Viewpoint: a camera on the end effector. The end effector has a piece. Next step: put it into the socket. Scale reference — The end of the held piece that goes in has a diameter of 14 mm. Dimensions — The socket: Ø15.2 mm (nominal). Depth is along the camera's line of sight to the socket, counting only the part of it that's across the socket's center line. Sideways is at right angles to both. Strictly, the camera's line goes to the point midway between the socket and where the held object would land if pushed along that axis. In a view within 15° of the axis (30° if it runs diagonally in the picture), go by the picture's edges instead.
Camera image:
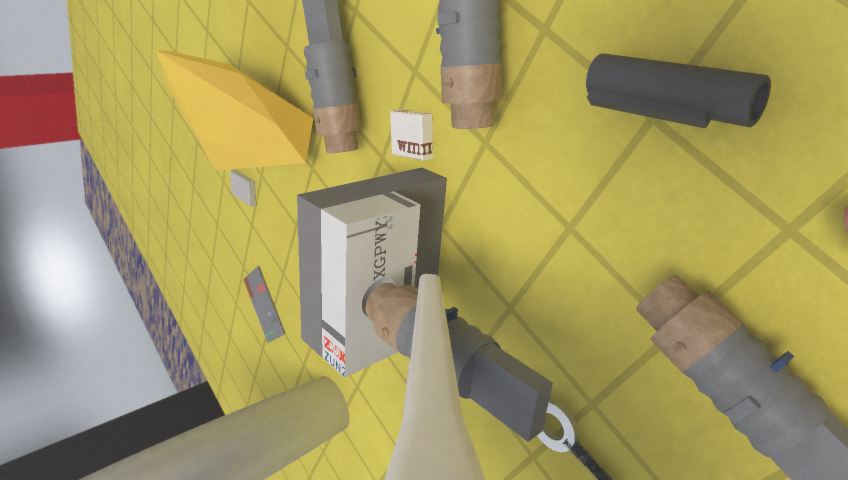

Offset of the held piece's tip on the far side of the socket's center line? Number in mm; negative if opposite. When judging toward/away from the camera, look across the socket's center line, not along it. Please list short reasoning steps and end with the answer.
Tip at (381, 301), socket at (379, 298)
Gap along the axis ≈ 6.8 mm
Pushed straight in, it lands at (369, 292)
Its miss has a component of 11.8 px nearer to the camera
Scale that way ≈ 1.96 px/mm
Offset = 11.8 / 1.96 = 6.0 mm
Answer: -6.0

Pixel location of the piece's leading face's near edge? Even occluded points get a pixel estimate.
(370, 293)

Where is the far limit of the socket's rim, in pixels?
(391, 306)

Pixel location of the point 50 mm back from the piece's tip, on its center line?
(496, 382)

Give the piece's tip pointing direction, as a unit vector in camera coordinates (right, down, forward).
[-0.67, -0.37, 0.65]

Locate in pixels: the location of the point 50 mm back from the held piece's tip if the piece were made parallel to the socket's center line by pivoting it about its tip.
(496, 382)
